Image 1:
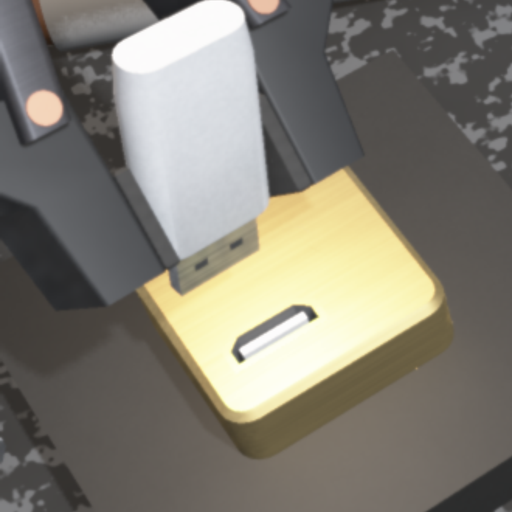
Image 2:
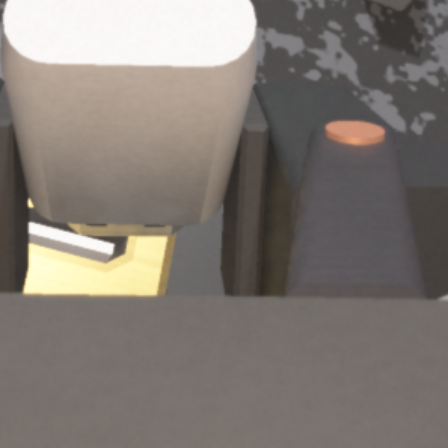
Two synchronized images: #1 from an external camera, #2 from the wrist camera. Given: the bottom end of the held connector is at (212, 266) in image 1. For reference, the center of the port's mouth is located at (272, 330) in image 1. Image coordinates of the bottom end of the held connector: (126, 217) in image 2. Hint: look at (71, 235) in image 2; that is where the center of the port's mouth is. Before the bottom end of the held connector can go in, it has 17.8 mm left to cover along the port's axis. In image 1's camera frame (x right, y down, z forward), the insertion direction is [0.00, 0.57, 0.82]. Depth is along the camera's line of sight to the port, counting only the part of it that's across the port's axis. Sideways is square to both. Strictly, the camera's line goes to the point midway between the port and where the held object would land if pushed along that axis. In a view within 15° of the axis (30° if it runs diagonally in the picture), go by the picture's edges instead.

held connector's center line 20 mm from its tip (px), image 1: (198, 168)
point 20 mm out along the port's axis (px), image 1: (243, 259)
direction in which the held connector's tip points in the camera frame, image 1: [-0.10, 0.70, 0.70]
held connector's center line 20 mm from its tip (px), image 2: (127, 146)
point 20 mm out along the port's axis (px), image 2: (101, 172)
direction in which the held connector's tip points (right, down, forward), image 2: [-0.03, 0.44, 0.90]
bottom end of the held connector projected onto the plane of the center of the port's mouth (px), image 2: (95, 268)
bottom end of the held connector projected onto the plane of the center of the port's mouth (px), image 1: (239, 329)

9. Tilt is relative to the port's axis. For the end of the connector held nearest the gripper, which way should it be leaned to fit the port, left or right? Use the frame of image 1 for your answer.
left

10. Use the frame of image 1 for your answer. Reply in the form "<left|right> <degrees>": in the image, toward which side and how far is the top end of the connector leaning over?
right 10

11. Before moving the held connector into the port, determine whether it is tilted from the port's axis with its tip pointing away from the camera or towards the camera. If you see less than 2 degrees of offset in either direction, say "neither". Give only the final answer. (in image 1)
towards

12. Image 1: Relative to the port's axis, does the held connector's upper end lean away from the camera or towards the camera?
away

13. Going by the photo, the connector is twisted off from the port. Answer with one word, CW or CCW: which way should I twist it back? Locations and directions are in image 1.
CW

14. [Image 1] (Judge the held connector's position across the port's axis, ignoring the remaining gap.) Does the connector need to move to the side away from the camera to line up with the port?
No
